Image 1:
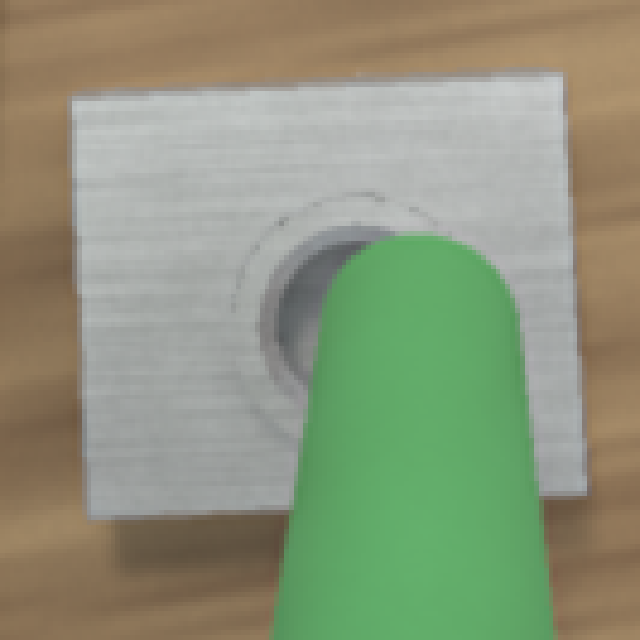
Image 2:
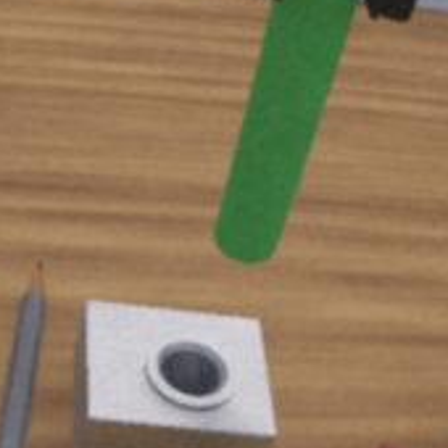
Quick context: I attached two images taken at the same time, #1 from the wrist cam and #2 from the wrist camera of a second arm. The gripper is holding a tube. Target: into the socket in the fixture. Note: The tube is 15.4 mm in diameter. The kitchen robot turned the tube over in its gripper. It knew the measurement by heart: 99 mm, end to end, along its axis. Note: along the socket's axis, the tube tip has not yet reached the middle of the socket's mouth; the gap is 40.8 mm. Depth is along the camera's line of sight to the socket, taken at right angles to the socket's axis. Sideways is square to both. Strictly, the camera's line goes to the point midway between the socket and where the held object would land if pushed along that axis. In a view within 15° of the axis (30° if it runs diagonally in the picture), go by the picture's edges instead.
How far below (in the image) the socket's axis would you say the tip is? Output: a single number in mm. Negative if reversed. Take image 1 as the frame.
-5.1
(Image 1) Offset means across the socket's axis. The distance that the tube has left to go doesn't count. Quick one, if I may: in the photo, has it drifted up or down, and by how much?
Up, 5.1 mm
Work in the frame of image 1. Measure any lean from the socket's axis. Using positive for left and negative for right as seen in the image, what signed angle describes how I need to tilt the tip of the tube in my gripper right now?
5°
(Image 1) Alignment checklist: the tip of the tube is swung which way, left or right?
right
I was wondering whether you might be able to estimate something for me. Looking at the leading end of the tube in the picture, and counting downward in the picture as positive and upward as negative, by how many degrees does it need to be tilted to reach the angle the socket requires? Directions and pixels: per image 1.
+10°
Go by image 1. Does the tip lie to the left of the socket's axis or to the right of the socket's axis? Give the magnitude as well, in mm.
right, 2.8 mm
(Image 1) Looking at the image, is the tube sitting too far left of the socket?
No
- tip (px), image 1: (420,330)
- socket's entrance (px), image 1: (358,326)
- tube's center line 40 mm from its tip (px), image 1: (415,543)
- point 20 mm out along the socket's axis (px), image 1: (369,358)
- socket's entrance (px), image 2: (192,368)
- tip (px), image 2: (245,237)
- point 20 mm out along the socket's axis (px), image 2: (212,313)
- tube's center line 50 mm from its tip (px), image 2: (292,81)
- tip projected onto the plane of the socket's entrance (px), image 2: (202,355)
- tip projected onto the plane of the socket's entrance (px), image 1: (388,271)
